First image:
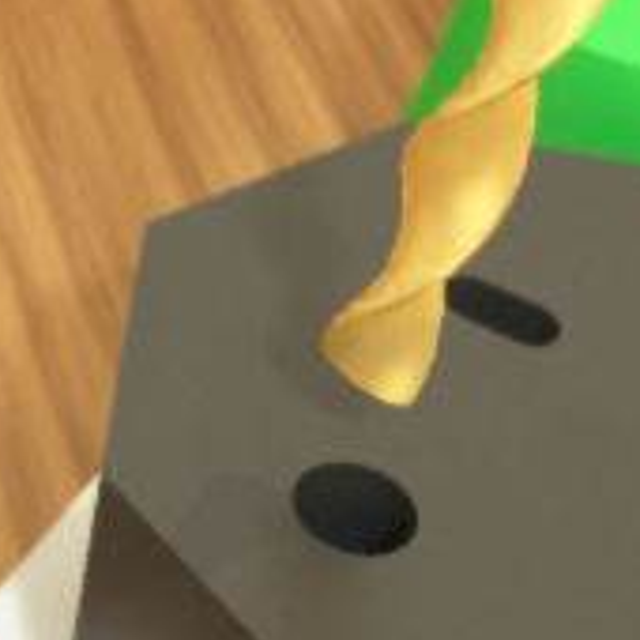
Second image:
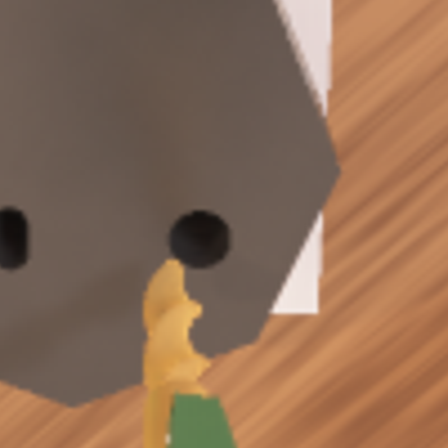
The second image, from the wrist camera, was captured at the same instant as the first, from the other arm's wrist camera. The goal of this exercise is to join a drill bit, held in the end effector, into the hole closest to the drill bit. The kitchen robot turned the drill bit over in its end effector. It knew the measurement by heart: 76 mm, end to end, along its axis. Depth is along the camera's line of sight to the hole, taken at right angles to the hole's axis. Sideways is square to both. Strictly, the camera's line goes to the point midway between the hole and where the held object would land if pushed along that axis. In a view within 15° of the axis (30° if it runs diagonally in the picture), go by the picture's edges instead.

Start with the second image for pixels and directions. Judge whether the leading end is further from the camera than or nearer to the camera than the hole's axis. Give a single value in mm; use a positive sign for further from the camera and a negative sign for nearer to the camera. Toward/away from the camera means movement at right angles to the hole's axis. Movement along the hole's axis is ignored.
2.4
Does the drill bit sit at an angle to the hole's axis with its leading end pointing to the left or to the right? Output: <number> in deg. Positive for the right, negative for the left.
-1
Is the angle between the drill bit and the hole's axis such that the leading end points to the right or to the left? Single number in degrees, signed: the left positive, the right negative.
1
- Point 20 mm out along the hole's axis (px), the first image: [407, 301]
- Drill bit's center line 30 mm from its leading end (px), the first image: [508, 61]
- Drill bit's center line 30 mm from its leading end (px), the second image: [176, 368]
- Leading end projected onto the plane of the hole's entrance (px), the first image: [345, 457]
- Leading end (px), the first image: [366, 371]
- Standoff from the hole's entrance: 8.8 mm
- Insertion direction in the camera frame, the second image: [-0.02, -0.33, 0.94]
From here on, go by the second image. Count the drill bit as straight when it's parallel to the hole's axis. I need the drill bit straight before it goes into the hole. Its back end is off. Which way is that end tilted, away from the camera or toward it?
Toward the camera.
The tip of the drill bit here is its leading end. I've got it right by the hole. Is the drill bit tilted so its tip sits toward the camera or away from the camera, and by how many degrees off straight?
Tip away from the camera, 8°
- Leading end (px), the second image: [171, 285]
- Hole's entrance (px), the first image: [354, 508]
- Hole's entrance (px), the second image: [200, 240]
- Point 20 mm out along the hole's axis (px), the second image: [204, 305]
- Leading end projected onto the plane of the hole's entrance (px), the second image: [170, 257]
